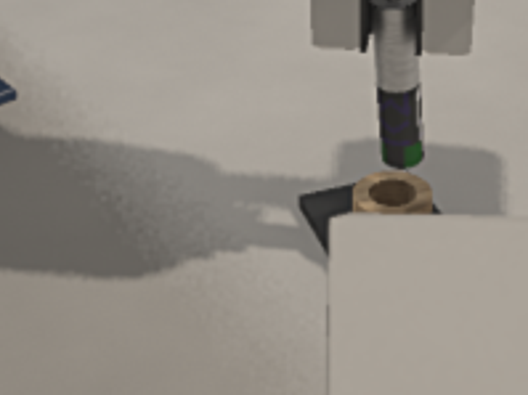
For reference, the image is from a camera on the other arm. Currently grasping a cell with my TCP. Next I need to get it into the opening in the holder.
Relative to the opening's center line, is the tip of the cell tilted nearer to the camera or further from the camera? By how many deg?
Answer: Further, 2.9°
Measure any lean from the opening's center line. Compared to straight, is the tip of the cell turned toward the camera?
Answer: No
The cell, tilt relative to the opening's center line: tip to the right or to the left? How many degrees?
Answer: Right, 4.3°
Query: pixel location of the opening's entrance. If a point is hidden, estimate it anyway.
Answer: [392, 192]
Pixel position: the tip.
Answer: [402, 157]
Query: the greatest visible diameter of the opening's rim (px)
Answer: 49 px
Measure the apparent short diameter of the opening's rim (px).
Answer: 28 px
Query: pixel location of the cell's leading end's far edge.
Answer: [403, 146]
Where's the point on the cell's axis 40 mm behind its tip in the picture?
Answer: [393, 14]
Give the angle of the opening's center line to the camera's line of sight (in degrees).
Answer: 55.2°
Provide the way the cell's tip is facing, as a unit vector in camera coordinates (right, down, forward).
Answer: [0.09, 0.82, 0.57]
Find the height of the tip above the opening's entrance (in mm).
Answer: 11 mm
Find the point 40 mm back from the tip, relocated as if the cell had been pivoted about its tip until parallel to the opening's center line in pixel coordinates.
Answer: [407, 10]
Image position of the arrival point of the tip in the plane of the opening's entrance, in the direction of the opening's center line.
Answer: [401, 195]
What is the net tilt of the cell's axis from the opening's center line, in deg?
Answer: 5.2°
